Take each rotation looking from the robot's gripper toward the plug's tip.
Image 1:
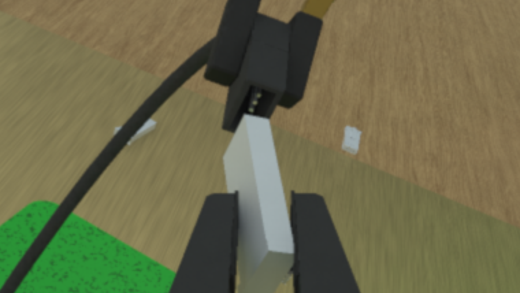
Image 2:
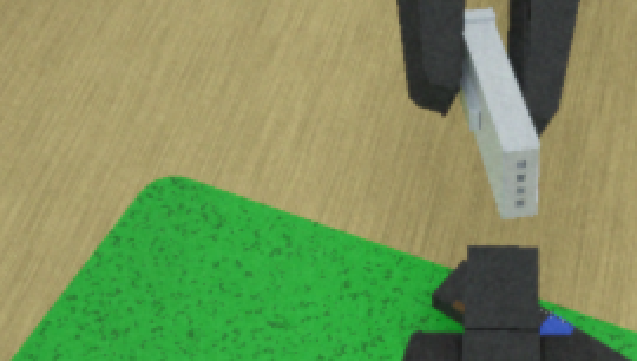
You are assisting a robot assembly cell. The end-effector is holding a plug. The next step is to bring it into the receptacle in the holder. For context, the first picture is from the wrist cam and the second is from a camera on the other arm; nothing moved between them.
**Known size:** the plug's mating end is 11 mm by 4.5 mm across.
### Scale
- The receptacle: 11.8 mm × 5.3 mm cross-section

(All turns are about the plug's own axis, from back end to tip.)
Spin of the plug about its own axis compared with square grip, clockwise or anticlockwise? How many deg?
Clockwise, 21.8°

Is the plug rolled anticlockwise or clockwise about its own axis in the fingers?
Clockwise
